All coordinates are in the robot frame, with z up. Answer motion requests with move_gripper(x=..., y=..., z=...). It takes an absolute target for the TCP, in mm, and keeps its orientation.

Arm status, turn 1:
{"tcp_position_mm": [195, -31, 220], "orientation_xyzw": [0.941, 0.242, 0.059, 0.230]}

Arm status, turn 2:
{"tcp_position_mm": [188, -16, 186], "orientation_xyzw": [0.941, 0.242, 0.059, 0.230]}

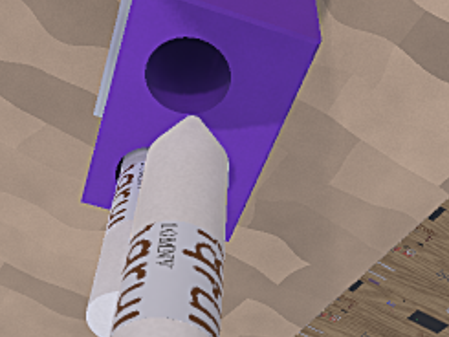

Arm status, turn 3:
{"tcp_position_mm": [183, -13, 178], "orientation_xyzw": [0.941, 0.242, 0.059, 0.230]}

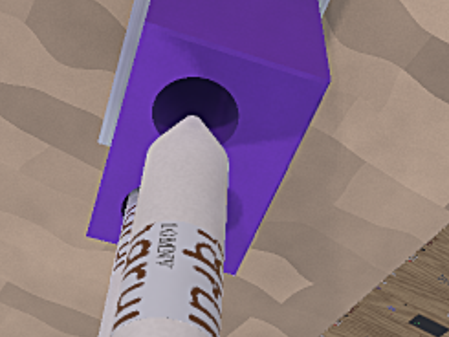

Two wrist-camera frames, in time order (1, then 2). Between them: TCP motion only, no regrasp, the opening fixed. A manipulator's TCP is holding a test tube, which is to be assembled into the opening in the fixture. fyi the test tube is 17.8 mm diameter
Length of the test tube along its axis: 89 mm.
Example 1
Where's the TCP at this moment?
[183, -13, 178]
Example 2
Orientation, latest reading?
[0.941, 0.242, 0.059, 0.230]
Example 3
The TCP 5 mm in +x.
move_gripper(x=188, y=-13, z=178)
